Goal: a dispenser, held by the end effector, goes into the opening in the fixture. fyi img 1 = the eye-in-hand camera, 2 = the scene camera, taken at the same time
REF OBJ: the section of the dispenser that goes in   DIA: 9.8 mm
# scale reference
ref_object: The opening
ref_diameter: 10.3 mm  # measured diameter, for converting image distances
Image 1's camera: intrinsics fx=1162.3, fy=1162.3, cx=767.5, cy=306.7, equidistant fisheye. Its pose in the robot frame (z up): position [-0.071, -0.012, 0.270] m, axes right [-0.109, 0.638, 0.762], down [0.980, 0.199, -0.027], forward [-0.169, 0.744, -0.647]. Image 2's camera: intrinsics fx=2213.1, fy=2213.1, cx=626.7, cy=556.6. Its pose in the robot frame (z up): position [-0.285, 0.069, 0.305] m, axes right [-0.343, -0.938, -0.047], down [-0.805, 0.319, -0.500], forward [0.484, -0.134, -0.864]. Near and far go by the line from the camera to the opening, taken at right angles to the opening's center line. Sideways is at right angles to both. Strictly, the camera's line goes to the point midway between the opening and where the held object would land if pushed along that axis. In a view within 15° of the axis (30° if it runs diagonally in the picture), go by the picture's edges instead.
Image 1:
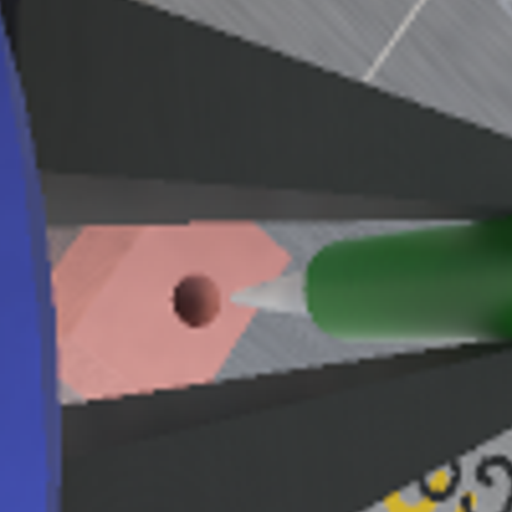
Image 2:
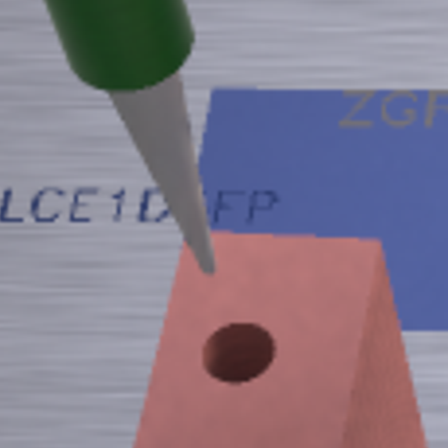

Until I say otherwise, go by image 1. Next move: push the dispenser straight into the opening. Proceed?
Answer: Yes. It's lined up and straight, so guide it straight in.
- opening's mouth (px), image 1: (196, 300)
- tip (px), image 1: (234, 297)
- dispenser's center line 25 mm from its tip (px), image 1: (295, 293)
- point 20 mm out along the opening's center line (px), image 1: (237, 296)
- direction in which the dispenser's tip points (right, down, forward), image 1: [-0.76, 0.02, 0.64]
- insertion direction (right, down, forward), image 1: [-0.76, 0.03, 0.65]
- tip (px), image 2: (209, 269)
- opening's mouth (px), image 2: (238, 352)
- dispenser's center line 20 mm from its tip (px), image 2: (174, 169)
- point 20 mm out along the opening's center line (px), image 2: (208, 263)
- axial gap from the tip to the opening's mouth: 18.6 mm
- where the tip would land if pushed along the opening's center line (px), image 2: (237, 352)
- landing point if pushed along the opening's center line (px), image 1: (197, 301)
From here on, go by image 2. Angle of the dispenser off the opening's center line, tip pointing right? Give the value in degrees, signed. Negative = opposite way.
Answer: 0.3
